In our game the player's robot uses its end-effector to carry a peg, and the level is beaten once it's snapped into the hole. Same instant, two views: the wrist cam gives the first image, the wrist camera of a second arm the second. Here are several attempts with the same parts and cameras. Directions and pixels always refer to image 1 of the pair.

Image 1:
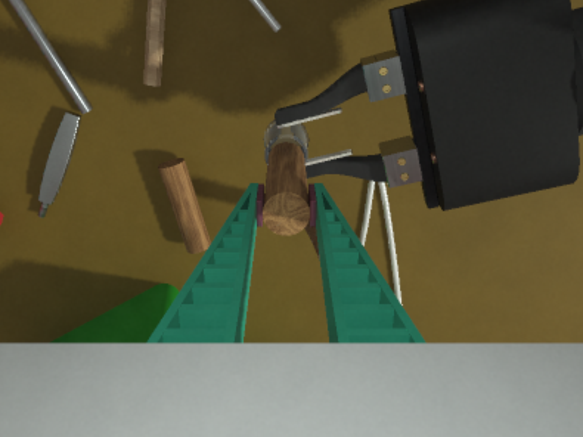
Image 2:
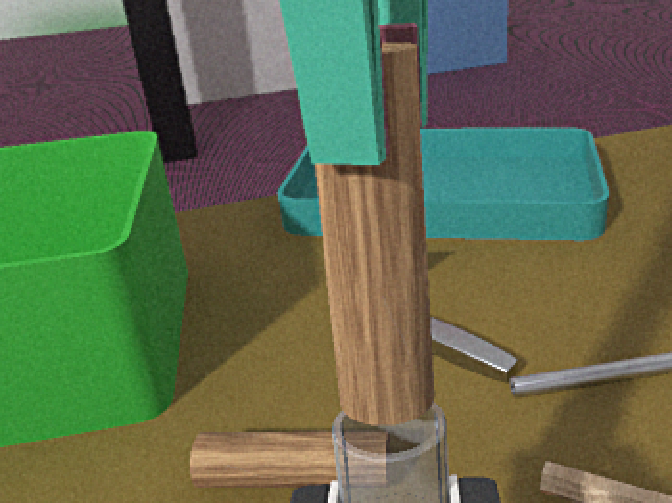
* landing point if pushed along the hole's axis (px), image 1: [286, 155]

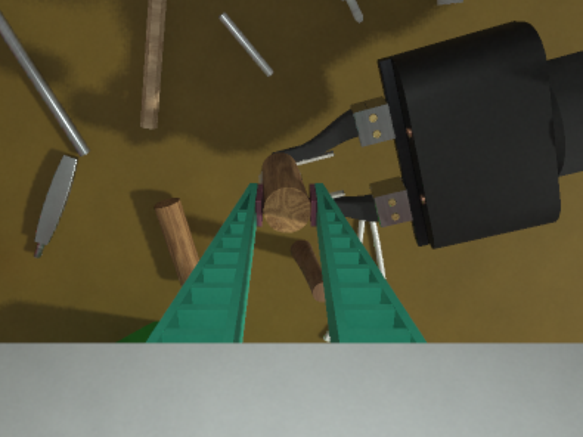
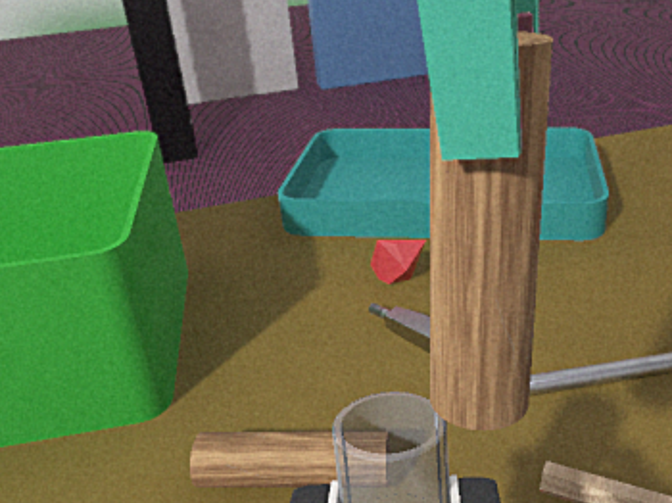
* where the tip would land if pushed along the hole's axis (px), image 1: [279, 166]
